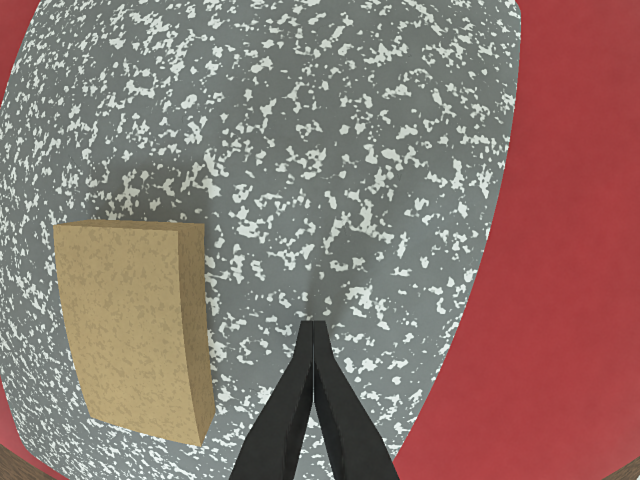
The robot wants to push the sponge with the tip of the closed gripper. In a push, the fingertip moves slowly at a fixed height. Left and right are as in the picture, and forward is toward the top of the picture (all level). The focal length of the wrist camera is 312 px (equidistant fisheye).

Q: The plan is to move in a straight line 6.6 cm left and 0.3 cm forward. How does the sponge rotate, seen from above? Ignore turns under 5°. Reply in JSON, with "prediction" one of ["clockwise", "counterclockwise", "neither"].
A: {"prediction": "neither"}

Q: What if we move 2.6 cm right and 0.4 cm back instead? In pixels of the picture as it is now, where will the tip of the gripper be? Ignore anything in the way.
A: (370, 348)

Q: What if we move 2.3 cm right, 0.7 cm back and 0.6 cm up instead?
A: (365, 359)
